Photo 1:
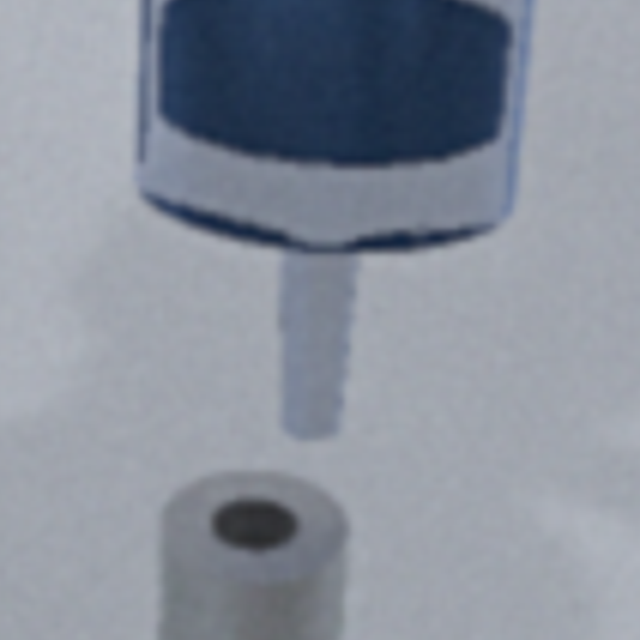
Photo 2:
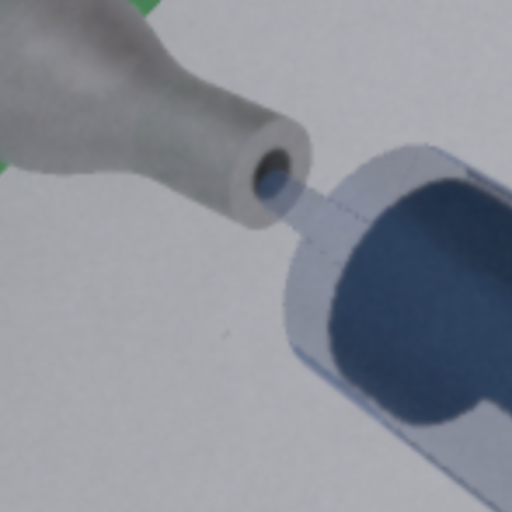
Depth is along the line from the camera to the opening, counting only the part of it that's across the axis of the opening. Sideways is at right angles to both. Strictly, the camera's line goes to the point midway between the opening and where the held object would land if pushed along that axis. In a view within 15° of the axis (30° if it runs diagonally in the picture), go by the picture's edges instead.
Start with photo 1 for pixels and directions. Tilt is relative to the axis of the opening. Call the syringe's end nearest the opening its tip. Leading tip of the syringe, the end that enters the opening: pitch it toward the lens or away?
Away

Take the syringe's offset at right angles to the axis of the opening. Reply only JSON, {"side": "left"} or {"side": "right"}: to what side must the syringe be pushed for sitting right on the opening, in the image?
{"side": "left"}

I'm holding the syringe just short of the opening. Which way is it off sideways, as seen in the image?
Right.

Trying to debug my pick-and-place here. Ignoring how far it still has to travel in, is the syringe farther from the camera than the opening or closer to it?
Farther

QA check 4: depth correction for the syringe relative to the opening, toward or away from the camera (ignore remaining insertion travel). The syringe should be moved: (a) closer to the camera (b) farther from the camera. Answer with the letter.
a
